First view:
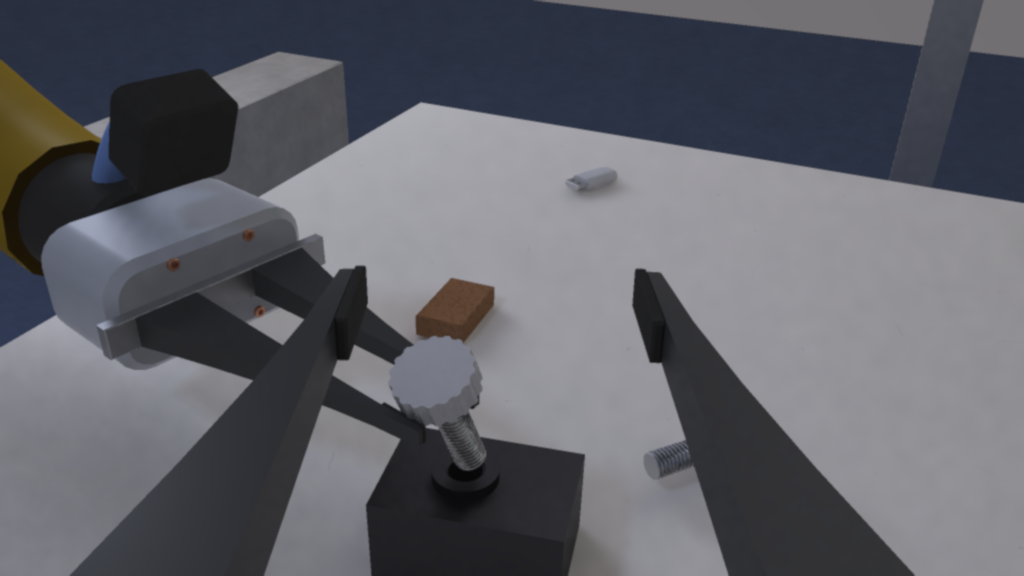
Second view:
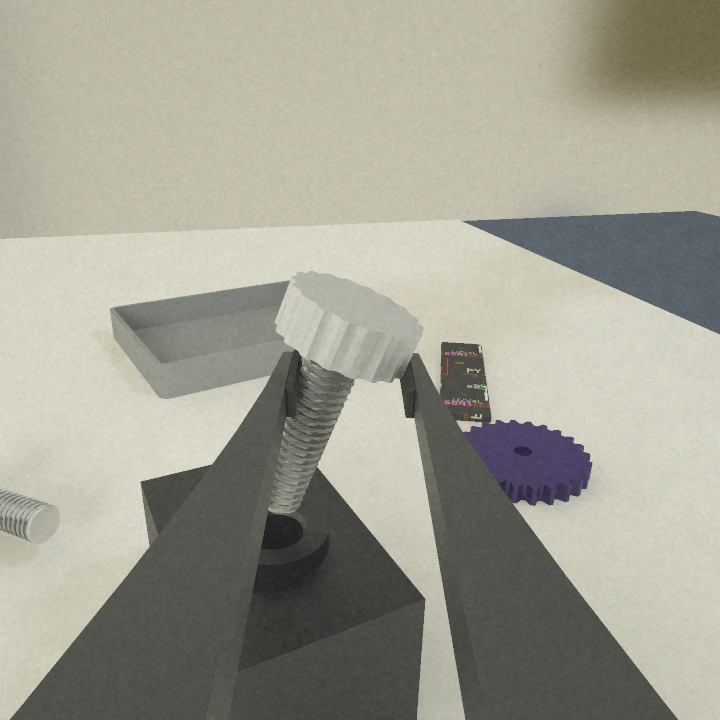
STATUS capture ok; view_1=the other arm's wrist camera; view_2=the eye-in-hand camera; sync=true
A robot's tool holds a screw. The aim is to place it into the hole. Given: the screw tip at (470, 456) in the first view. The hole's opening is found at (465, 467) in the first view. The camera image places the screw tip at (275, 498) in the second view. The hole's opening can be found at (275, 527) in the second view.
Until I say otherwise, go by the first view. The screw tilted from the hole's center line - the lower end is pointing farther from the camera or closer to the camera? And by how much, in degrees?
farther, 16°

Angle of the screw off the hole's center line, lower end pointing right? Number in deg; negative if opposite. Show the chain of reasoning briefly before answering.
Lower end at (470, 456)
50 mm back along its center line: (432, 372)
If it were straight, that would be at (470, 339)
The difference has a component of 37.4 px left
At about 3.09 px/mm, that's 37.4 / 3.09 = 12.1 mm
Its back end leans asin(12.1 / 50) = 14° that way, so its lower end points right
Final answer: 14

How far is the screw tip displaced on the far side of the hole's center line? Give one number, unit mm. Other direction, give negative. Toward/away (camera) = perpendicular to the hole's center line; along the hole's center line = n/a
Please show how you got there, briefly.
The first view: lower end at (470, 456), hole at (465, 467)
The second view: lower end at (275, 498), hole at (275, 527)
Let g be the gap along the axis, d the offset away from the first view's camera, and s the offset to the right in the first view
s ≈ 1.8 mm
In the first view it looks 3.8 mm out along the axis: 0.75 g + 0.66 d = 3.8
In the second view it looks 6.6 mm out along the axis: 0.79 g - 0.34 d + 0.51 s = 6.6
Solving: g = 6.5 mm, d = -1.6 mm
Final answer: -1.6
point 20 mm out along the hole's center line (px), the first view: (465, 424)
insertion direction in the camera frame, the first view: [-0.02, 0.87, 0.49]
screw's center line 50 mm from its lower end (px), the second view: (356, 306)
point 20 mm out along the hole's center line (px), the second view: (272, 453)
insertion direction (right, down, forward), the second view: [-0.02, 0.92, 0.39]
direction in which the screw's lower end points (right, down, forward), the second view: [-0.38, 0.85, 0.36]
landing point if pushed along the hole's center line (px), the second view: (276, 521)
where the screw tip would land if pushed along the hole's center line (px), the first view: (470, 470)
